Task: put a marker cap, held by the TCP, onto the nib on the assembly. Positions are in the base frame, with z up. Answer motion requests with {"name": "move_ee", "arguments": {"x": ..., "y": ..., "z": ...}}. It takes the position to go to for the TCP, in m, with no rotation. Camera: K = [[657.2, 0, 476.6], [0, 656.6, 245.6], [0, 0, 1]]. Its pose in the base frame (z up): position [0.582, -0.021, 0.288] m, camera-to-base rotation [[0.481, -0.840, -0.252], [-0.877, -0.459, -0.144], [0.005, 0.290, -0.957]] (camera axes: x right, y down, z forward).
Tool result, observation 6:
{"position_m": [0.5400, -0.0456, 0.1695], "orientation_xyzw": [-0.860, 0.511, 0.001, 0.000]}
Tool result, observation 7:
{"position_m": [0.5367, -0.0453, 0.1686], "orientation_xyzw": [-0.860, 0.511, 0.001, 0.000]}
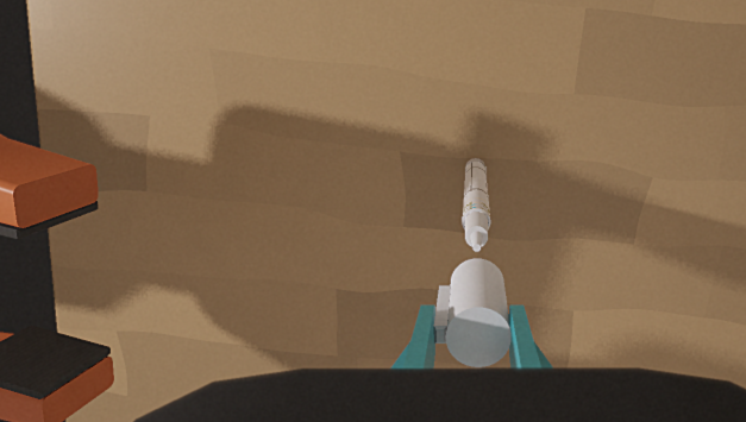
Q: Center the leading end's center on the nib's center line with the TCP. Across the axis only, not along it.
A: {"name": "move_ee", "arguments": {"x": 0.5368, "y": -0.0452, "z": 0.1686}}
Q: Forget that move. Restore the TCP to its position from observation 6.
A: {"name": "move_ee", "arguments": {"x": 0.5400, "y": -0.0456, "z": 0.1695}}
